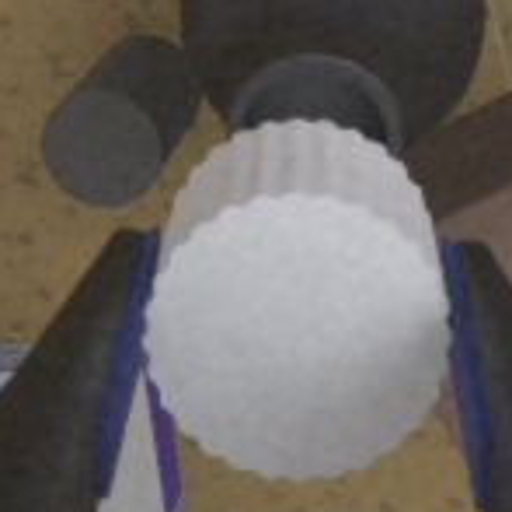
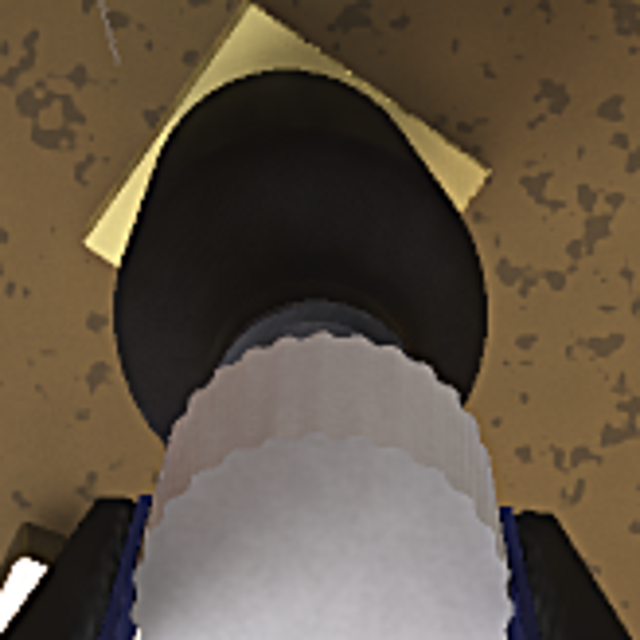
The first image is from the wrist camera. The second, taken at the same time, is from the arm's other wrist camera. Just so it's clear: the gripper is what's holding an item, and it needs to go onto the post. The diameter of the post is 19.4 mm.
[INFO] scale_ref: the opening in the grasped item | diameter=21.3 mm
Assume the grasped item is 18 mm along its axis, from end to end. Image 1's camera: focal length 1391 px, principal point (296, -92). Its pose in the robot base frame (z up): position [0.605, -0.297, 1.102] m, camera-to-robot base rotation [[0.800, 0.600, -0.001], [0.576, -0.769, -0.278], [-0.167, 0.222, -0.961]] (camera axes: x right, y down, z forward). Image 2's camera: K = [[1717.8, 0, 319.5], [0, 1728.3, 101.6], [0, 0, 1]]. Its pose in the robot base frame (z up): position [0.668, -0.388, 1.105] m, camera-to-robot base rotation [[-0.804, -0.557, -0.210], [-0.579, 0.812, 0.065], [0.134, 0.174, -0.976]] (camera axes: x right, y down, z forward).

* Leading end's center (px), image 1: (299, 247)
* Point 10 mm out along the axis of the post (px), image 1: (308, 183)
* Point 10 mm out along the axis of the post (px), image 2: (319, 446)
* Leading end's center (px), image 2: (326, 489)
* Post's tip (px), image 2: (314, 411)
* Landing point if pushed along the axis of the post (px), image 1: (314, 142)

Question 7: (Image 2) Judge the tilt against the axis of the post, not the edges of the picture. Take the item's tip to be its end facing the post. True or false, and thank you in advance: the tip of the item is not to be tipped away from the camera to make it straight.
False
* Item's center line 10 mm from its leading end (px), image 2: (323, 554)
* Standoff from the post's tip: 0.0217 m

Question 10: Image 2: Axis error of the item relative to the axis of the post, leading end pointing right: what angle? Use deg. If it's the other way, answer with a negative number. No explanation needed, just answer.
5

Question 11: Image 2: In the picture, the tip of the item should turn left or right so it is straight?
left
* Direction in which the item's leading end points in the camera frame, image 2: [0.02, -0.22, 0.97]
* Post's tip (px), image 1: (314, 139)
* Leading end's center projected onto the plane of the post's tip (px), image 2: (314, 407)

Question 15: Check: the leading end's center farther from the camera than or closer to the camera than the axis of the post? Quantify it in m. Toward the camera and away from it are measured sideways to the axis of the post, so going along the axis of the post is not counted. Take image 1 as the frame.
0.0004 m farther

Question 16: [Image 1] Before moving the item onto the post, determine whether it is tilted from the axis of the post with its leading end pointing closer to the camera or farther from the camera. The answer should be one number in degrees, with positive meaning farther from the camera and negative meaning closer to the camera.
7

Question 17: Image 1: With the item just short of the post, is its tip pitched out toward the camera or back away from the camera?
Back away from the camera
